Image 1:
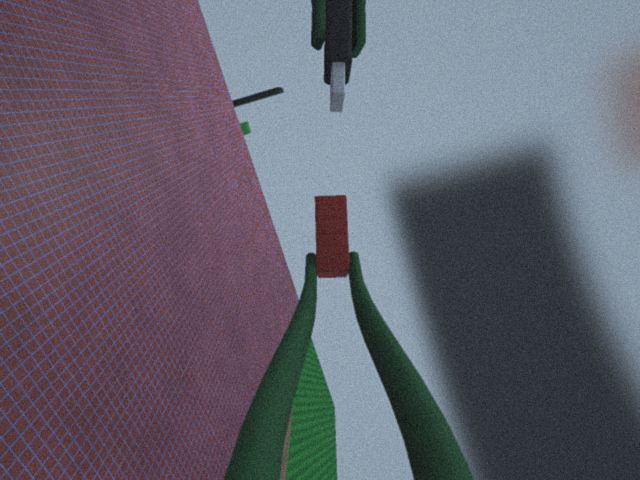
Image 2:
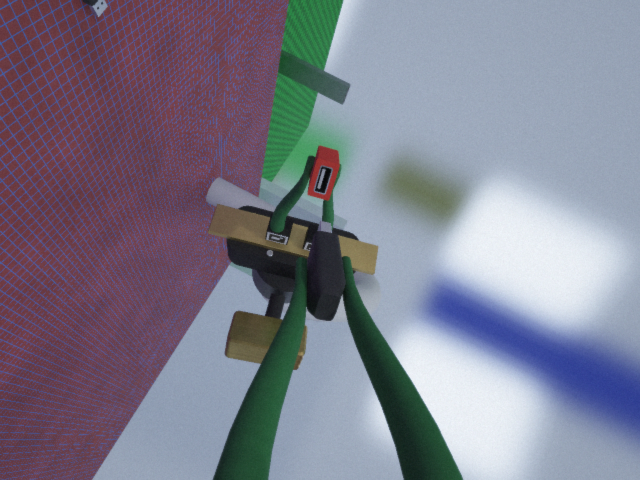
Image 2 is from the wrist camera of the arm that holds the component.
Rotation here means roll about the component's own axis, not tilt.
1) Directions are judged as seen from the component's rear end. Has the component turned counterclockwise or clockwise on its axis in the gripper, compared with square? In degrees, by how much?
14 deg clockwise

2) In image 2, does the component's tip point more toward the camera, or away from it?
Away

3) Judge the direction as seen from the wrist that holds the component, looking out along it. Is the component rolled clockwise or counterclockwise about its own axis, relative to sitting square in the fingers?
Clockwise
